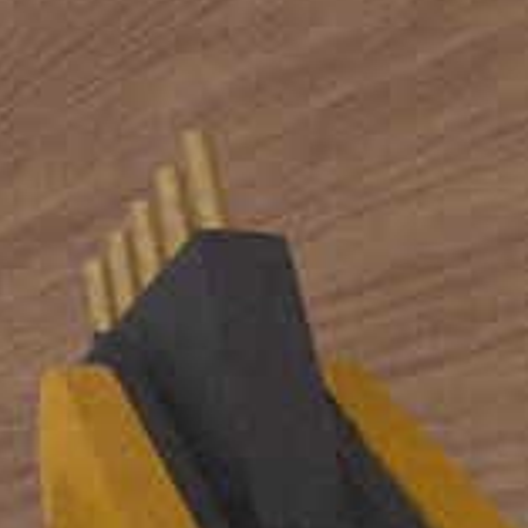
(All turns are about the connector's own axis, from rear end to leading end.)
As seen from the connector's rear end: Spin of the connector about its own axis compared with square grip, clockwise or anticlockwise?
clockwise

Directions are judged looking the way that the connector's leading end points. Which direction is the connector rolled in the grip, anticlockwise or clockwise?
clockwise

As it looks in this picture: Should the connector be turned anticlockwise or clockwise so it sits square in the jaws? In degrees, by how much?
9° anticlockwise
